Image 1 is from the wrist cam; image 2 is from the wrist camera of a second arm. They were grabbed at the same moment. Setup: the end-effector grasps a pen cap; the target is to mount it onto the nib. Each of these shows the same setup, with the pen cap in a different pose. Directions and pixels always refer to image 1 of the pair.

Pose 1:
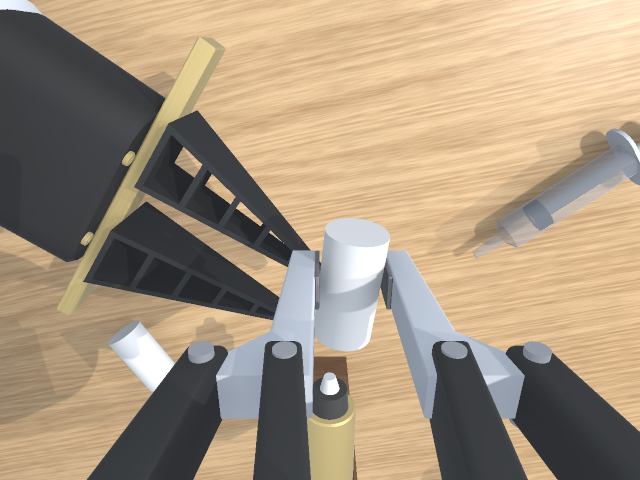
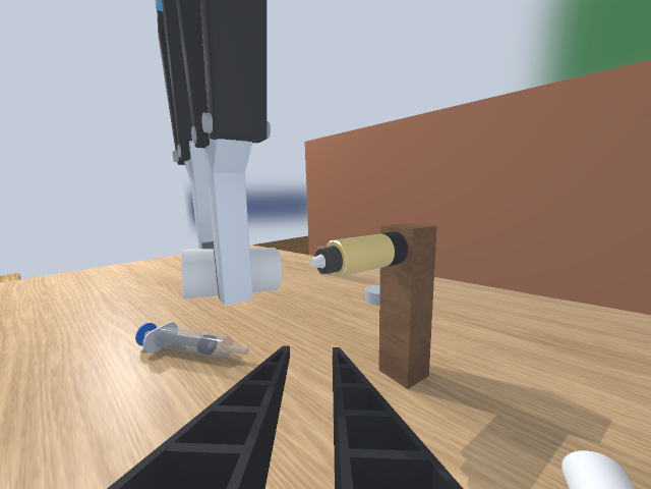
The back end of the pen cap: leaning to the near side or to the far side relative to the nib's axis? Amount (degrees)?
near side, 5 degrees
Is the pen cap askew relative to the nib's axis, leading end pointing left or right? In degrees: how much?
left, 6 degrees

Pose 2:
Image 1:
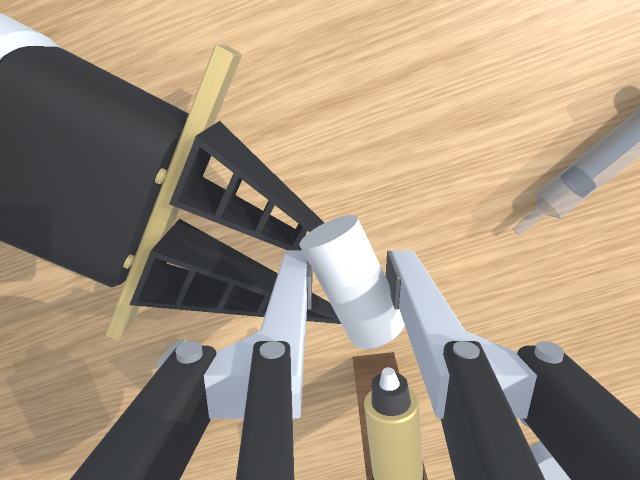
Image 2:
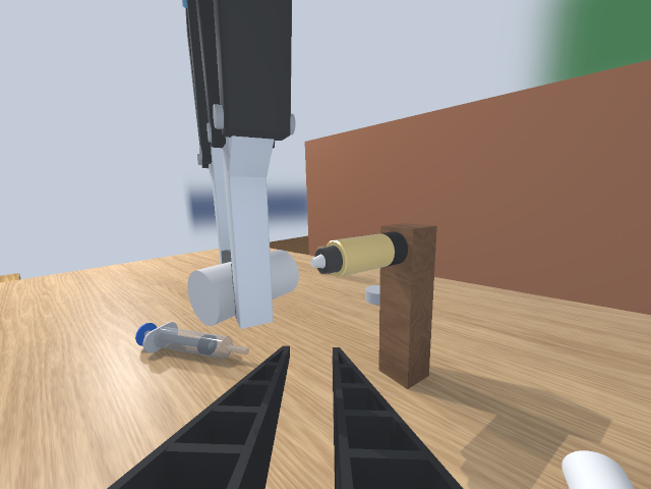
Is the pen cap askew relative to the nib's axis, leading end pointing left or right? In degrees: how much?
right, 18 degrees

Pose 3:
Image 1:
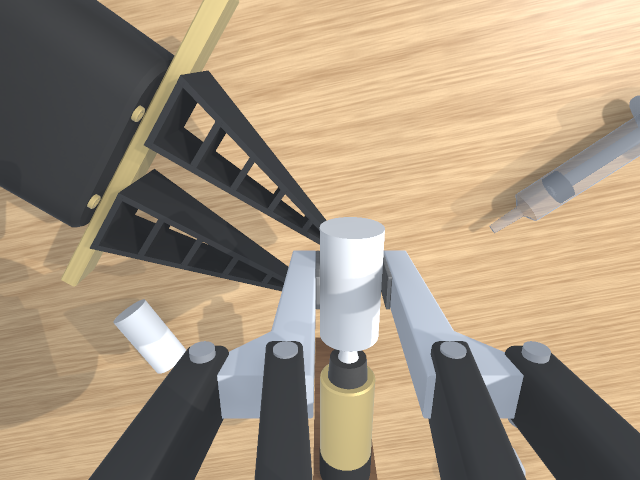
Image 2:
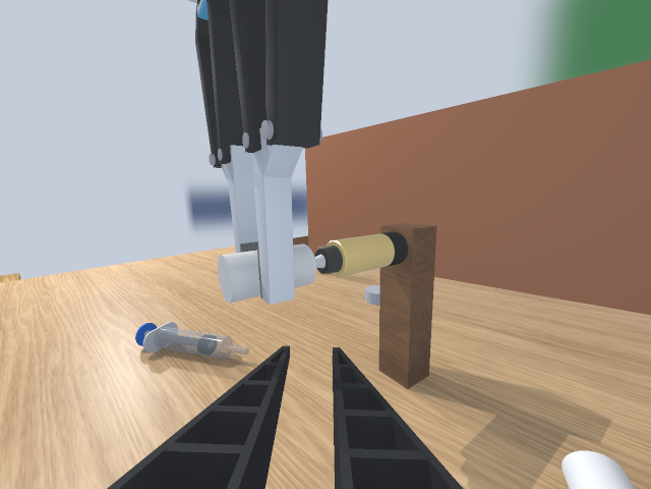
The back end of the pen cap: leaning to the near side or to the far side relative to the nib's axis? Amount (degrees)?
0 degrees
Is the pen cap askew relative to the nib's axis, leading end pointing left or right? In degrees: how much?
0 degrees
